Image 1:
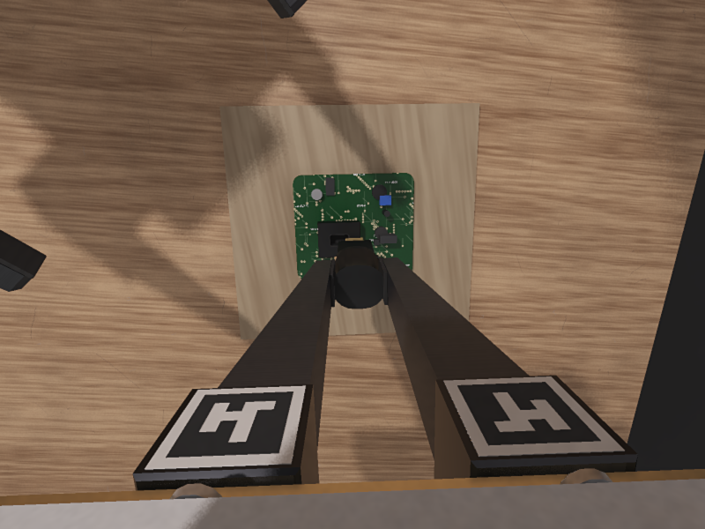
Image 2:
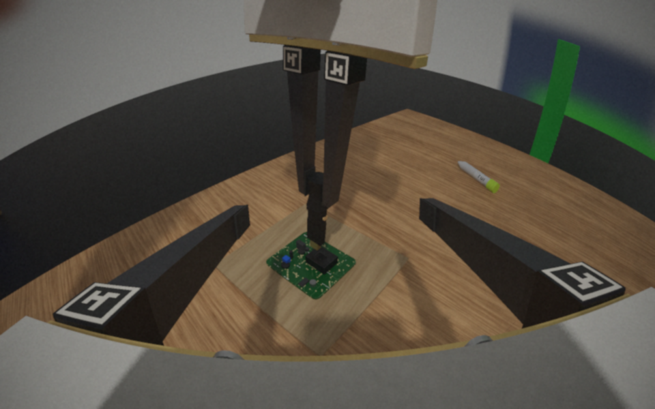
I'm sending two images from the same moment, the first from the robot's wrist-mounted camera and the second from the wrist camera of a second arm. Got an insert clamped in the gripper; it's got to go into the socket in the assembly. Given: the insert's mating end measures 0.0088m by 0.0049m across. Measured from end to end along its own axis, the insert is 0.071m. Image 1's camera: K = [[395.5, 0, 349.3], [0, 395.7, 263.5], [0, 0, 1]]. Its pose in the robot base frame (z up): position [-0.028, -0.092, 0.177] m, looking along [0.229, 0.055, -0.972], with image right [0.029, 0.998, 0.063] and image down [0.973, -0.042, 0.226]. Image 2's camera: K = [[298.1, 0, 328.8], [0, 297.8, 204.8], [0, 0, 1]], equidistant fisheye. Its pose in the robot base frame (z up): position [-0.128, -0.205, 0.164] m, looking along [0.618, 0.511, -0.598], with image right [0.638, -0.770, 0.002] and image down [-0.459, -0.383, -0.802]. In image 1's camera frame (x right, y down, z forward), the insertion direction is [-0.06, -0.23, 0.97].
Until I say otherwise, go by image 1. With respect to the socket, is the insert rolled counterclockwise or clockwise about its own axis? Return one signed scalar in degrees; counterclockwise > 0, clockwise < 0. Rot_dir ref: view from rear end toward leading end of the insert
1
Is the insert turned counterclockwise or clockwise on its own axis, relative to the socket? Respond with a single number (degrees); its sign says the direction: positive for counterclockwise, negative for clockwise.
1
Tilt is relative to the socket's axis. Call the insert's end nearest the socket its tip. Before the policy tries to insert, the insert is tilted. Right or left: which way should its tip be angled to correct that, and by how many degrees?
Left, 3 degrees
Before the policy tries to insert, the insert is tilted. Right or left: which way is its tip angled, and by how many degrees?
Right, 3 degrees
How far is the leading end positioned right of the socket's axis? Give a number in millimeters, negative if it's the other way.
7.3
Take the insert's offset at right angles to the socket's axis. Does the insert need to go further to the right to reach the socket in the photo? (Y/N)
N
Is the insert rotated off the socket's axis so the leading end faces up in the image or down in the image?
Up
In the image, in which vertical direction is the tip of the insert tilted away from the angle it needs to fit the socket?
Up
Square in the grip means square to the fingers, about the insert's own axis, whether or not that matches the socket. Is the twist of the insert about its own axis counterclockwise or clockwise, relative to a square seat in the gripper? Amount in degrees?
0°
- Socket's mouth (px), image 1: (339, 240)
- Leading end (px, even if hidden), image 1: (354, 242)
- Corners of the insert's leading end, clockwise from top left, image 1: (345, 238), (362, 237), (362, 246), (346, 247)
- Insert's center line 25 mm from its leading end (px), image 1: (355, 254)
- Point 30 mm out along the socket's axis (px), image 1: (341, 251)
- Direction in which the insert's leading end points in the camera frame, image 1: [-0.01, -0.26, 0.96]
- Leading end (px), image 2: (315, 246)
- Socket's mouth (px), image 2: (321, 255)
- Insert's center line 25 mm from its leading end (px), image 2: (316, 225)
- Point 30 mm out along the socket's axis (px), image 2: (321, 230)
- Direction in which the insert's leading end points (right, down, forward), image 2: [-0.07, 0.80, 0.60]
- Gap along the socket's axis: 6.2 mm
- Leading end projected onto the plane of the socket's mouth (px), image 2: (315, 251)
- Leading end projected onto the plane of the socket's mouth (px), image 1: (353, 240)
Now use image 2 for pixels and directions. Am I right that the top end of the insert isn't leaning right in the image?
No
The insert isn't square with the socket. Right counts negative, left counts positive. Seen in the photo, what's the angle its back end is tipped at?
-4°
